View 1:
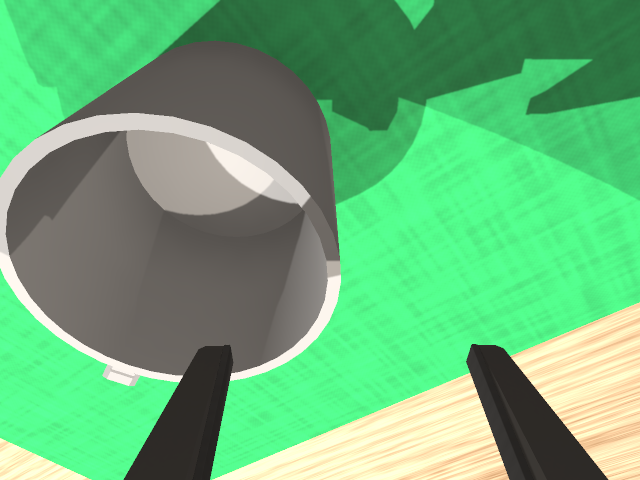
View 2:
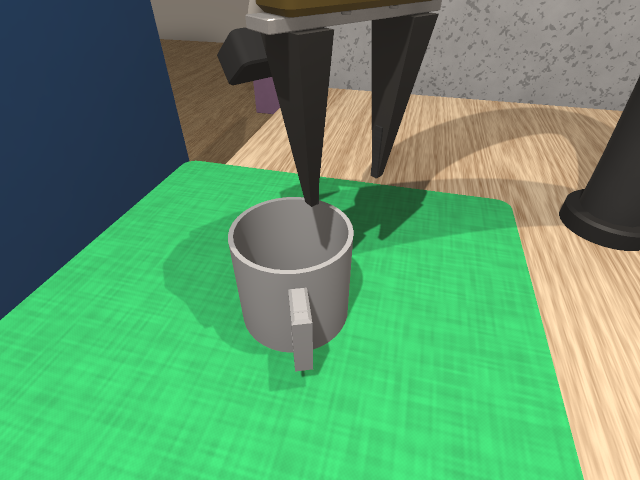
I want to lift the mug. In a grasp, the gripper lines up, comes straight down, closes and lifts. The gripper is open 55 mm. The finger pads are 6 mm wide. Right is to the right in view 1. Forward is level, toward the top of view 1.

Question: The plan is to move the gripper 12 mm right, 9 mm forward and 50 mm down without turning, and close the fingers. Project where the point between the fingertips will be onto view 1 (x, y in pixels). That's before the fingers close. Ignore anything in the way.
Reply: (377, 209)

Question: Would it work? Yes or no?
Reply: Yes

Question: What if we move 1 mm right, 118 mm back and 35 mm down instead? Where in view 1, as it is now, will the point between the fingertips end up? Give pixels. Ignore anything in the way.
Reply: (336, 461)

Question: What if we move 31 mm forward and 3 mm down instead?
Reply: (355, 235)

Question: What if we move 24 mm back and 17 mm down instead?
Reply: (343, 360)

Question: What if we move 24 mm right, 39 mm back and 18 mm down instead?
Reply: (416, 388)
